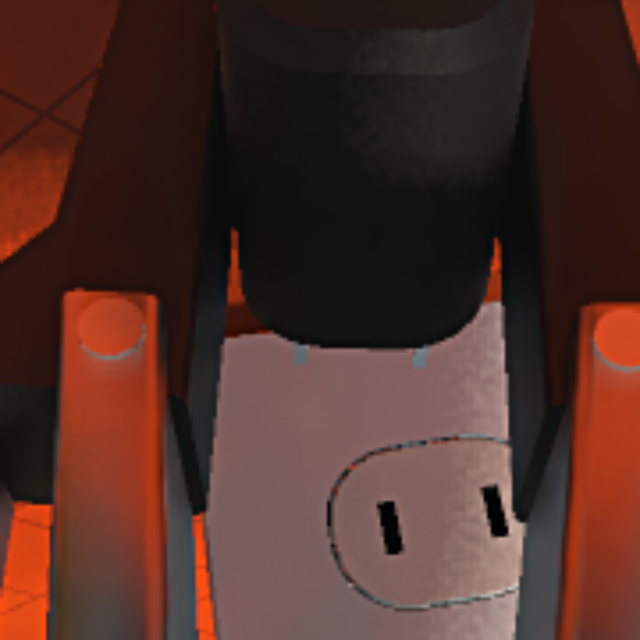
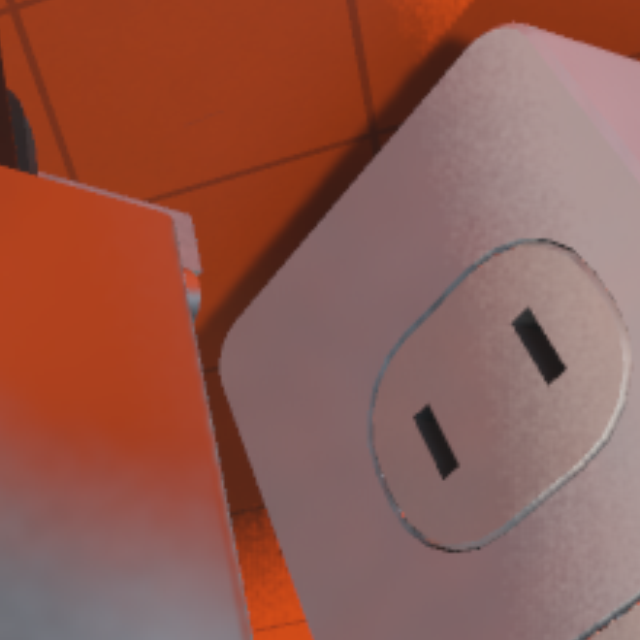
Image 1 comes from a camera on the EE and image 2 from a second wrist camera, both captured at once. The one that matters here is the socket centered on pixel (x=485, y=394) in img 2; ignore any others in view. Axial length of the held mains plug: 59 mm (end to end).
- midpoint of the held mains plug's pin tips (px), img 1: x=360, y=343
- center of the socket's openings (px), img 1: x=443, y=519
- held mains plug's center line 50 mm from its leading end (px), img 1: x=373, y=23
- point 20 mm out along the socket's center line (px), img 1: x=456, y=448
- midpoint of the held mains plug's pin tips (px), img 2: x=154, y=287
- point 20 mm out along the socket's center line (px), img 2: x=276, y=339
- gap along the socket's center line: 22.8 mm
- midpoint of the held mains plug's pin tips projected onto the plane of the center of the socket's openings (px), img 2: x=369, y=345
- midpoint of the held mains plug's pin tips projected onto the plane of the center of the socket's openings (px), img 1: x=356, y=435
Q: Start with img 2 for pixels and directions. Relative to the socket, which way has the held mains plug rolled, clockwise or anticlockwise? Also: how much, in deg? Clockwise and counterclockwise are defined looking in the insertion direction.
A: clockwise, 10.4 degrees
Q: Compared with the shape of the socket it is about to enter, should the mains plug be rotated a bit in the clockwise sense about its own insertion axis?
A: No
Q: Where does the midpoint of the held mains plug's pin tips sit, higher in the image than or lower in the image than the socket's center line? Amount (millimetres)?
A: higher, 1.6 mm
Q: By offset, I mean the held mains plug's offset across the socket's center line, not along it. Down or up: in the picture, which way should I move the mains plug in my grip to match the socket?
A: down
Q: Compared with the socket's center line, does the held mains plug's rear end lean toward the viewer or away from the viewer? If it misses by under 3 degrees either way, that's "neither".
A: neither
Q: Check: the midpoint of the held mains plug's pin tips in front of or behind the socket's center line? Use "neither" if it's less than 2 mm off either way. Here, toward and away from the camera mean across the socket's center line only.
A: behind
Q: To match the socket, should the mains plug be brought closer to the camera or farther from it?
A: Closer
